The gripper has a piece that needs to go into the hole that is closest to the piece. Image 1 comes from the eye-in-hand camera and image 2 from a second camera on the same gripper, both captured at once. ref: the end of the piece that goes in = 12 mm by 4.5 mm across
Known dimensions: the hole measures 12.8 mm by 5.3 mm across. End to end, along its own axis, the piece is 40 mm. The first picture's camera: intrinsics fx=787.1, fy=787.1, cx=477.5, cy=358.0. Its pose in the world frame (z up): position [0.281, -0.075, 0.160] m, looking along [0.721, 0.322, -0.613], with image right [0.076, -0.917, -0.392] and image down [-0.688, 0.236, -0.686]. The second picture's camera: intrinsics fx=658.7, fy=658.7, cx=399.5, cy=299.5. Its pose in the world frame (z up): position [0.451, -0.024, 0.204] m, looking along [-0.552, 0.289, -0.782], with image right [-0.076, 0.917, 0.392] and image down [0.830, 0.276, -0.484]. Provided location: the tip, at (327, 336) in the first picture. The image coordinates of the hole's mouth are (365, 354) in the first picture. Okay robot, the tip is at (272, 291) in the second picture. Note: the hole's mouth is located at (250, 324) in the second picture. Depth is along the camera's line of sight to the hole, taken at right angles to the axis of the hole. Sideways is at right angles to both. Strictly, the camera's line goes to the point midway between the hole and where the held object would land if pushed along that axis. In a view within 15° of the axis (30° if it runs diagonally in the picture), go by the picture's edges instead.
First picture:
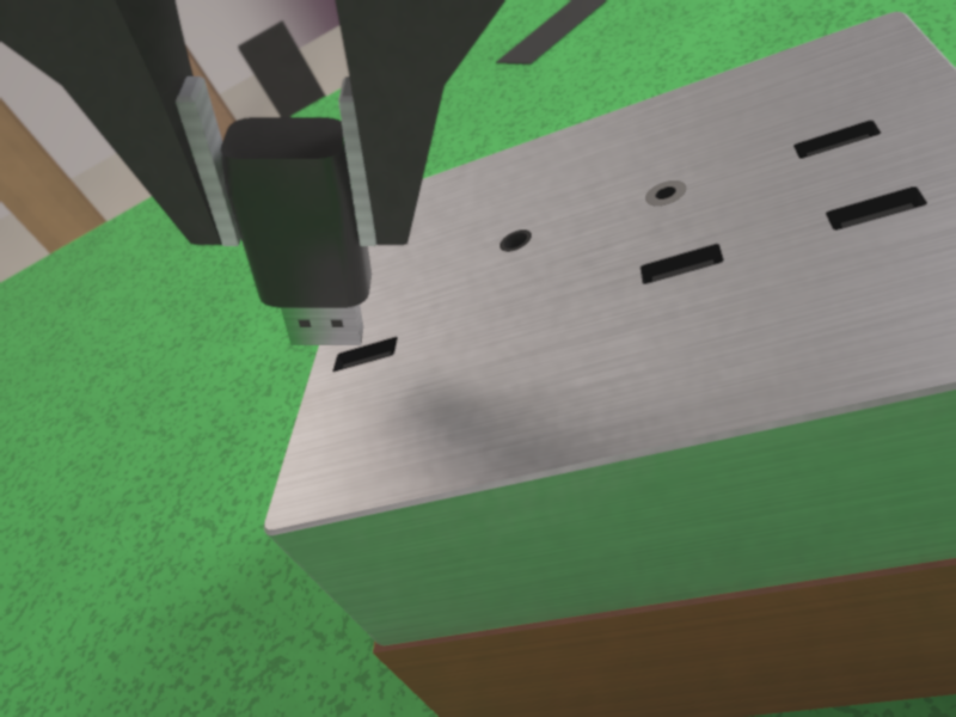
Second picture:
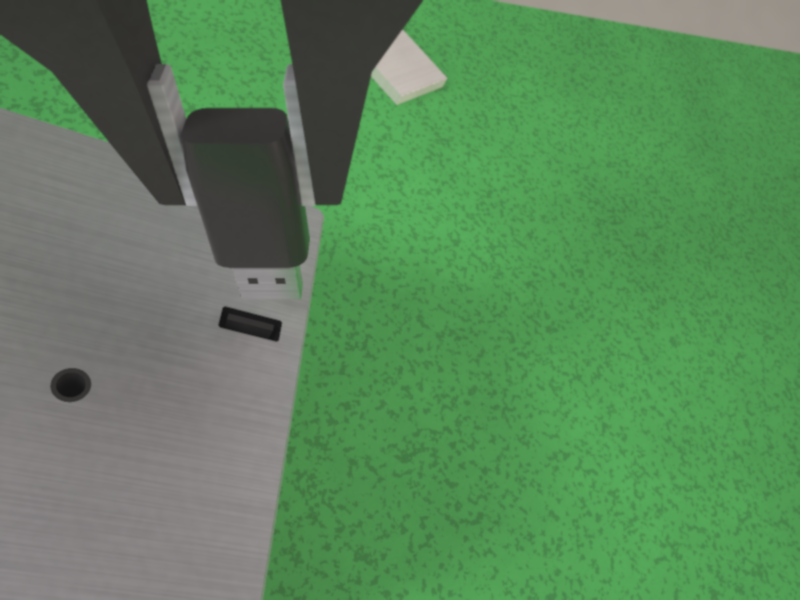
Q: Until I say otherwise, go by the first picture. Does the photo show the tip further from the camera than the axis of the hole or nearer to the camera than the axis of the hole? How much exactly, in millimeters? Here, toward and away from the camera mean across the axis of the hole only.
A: 2 mm nearer
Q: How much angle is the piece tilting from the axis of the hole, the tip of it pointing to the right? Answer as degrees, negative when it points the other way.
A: -16
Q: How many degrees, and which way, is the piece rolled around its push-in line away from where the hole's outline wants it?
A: 2° counterclockwise.
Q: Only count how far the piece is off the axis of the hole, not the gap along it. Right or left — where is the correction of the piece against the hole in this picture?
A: Right
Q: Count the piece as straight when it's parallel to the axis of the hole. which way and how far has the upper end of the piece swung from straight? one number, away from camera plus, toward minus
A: -19°
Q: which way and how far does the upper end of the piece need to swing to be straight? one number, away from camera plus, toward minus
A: +19°
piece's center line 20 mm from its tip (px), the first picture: (308, 248)
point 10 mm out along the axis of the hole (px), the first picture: (337, 314)
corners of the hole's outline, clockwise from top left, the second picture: (222, 305), (282, 320), (278, 342), (217, 327)
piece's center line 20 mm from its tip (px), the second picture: (255, 218)
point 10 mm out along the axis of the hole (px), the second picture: (261, 300)
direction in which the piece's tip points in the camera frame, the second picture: [0.00, 0.64, 0.77]
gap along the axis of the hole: 9 mm
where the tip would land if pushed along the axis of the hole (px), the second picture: (262, 311)
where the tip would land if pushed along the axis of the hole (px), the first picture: (352, 370)
